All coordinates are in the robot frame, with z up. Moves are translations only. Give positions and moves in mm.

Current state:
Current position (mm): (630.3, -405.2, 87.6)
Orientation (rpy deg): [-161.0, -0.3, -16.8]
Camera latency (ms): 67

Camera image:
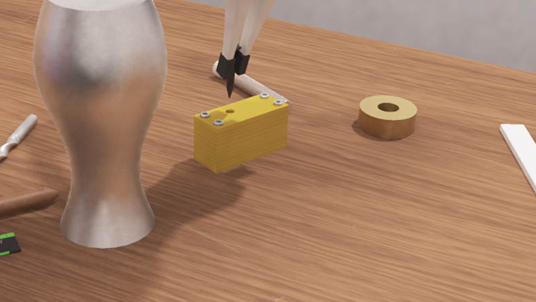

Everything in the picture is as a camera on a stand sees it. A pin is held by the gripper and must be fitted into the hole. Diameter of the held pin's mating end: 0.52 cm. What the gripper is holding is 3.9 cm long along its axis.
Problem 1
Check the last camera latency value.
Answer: 67 ms
